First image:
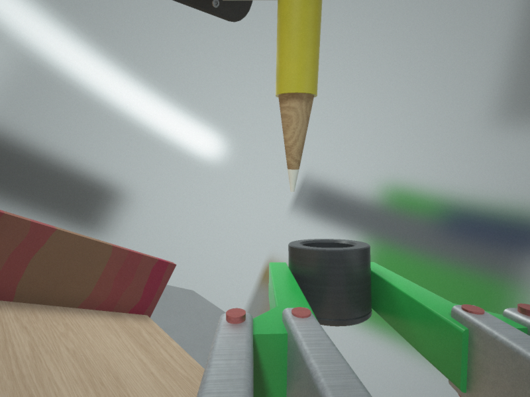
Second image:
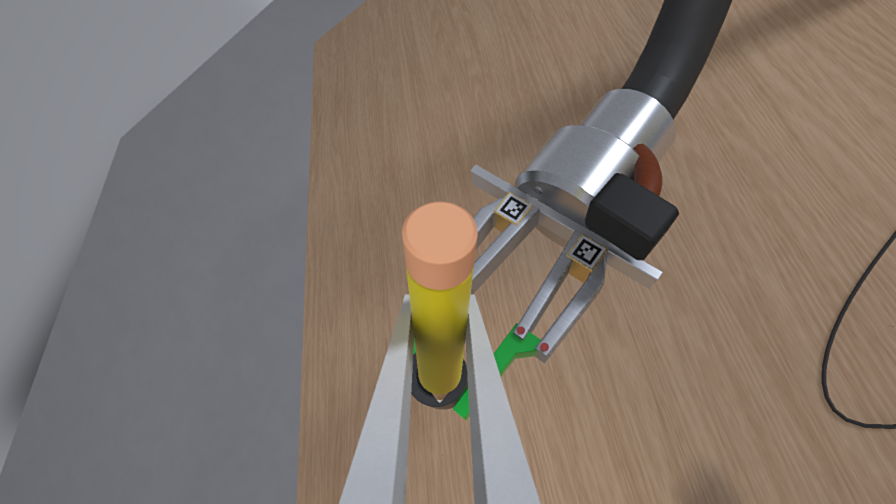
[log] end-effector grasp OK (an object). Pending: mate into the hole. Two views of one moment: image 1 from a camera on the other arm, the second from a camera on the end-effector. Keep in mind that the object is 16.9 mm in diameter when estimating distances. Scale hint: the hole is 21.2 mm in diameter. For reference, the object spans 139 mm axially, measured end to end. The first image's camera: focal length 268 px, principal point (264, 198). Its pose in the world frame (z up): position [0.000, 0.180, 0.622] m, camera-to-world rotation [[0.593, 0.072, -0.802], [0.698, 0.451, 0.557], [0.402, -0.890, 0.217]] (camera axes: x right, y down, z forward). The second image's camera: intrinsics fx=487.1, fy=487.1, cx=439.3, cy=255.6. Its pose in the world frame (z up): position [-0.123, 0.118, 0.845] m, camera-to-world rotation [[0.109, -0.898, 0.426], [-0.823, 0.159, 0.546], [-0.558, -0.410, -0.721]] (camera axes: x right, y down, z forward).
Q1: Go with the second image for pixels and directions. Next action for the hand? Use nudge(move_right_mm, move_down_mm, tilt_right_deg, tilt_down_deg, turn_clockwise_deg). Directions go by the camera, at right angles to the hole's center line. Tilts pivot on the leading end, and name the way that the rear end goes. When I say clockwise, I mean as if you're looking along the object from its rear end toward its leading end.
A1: nudge(-5.0, -14.4, -8, 11, 0)
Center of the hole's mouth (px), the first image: (327, 243)
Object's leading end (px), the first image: (292, 191)
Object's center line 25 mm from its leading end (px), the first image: (294, 132)
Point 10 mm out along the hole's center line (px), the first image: (327, 219)
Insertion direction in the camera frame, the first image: [0.01, 1.00, -0.03]
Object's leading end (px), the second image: (439, 400)
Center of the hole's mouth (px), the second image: (436, 374)
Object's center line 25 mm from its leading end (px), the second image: (439, 384)
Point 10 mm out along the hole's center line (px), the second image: (433, 372)
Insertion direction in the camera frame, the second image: [0.14, 0.34, 0.93]
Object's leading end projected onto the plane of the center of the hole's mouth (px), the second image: (446, 403)
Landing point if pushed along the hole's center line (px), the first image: (293, 241)
